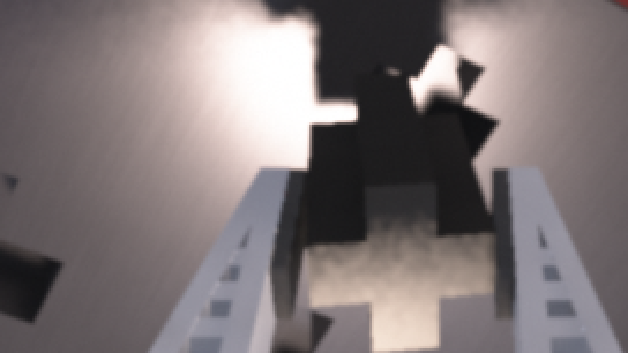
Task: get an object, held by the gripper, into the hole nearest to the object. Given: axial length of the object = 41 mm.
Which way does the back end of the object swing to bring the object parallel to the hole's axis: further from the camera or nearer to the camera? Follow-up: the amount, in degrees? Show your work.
Tip at [384, 142]
30 mm back along its center line: [397, 228]
If it were straight, that would be at [395, 248]
The difference has a component of 18.6 px nearer to the camera
At about 5.96 px/mm, that's 18.6 / 5.96 = 3.1 mm
Its back end leans asin(3.1 / 30) = 6° that way, so its tip points further from the camera
Final answer: Further, 6°

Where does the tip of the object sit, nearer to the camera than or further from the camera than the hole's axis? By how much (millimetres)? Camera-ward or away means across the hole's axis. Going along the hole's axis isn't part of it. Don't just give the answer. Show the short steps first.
Tip at [384, 142], hole at [427, 113]
Gap along the axis ≈ 11.2 mm
Pushed straight in, it lands at [381, 110]
Its miss has a component of 9.3 px nearer to the camera
Scale that way ≈ 5.08 px/mm
Offset = 9.3 / 5.08 = 1.8 mm
Final answer: Nearer, 1.8 mm

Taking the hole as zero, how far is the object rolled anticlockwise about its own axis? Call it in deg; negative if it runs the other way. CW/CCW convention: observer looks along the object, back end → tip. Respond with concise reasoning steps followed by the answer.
Across its tip, its midline runs from [309, 146] to [457, 138]
Matched to the hole, that would run from [317, 111] to [448, 172]
So it's rolled about 30° anticlockwise
Final answer: +30

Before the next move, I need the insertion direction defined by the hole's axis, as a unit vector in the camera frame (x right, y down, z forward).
[-0.11, -0.46, 0.88]

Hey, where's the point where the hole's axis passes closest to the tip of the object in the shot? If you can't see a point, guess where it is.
[433, 145]
